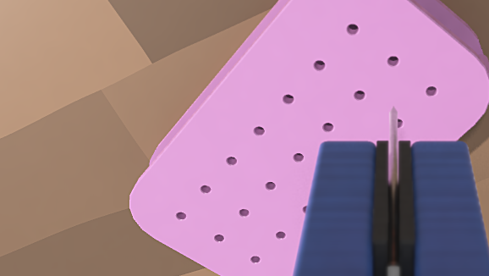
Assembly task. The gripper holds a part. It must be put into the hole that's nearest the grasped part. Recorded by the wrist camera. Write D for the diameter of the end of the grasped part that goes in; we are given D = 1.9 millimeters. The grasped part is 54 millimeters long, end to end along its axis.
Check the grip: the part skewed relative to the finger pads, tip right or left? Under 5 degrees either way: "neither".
neither
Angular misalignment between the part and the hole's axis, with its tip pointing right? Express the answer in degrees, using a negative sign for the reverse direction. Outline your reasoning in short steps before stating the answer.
Tip at (393, 106)
50 mm back along its center line: (393, 258)
If it were straight, that would be at (393, 258)
The difference has a component of 0.0 px left
At about 5.86 px/mm, that's 0.0 / 5.86 = 0.0 mm
Its rear end leans asin(0.0 / 50) = 0° that way
Answer: 0
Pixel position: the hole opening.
(393, 61)
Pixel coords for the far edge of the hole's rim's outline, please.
(393, 66)
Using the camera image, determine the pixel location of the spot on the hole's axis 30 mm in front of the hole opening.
(393, 119)
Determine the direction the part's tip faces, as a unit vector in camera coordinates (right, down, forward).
[0.00, -0.50, 0.87]
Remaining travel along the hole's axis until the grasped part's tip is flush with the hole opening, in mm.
24.4 mm
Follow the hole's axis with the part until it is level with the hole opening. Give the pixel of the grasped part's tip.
(393, 60)
